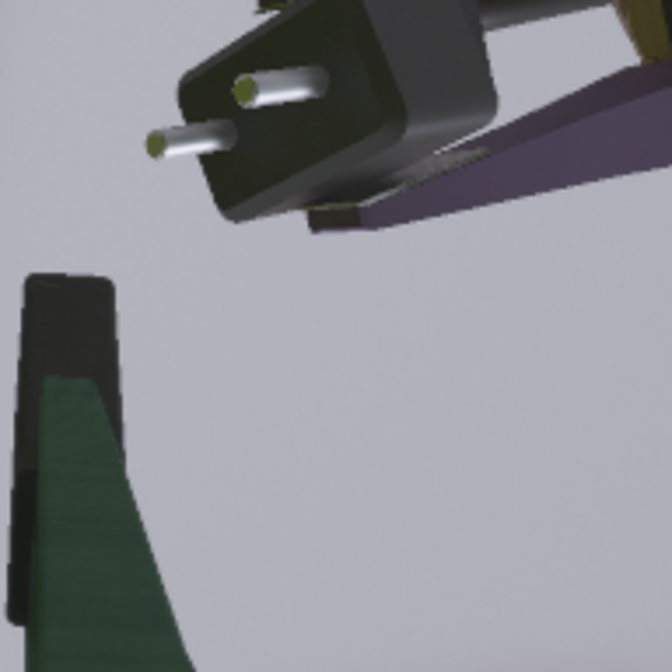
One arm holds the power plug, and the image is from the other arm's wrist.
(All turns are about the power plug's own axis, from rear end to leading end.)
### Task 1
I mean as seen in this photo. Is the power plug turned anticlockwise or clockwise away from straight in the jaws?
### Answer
Anticlockwise
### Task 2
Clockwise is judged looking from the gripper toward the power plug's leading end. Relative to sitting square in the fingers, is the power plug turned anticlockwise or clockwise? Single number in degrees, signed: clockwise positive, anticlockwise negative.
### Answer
16.6
